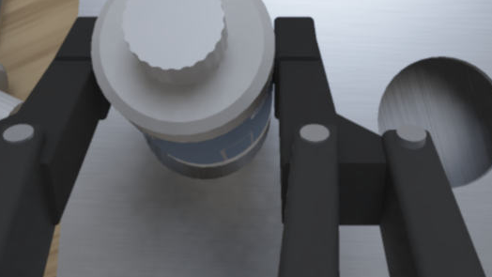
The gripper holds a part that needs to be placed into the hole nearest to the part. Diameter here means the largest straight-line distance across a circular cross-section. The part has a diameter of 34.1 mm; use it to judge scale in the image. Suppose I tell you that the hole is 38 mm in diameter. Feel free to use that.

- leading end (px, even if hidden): (208,103)
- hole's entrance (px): (205,113)
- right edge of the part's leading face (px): (264,103)
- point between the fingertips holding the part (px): (196,47)
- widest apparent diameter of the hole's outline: 132 px
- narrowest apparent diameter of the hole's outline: 129 px
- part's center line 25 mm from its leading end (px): (199,82)
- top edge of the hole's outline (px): (206,48)
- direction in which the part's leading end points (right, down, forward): [0.00, 0.27, 0.96]

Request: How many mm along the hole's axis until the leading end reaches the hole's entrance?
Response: Can't tell exactly when looking along the axis: probably 4 to 25 mm. A look from the side would help.
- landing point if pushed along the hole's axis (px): (213,108)
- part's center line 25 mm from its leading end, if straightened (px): (198,93)

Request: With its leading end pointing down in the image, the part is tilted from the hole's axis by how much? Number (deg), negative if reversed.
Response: 6

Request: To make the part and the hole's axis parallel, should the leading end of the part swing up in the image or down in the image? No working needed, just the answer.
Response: up

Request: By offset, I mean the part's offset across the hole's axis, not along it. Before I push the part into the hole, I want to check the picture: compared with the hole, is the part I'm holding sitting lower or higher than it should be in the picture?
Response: higher

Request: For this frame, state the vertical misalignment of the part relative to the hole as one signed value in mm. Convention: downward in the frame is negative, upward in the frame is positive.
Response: +1.4 mm
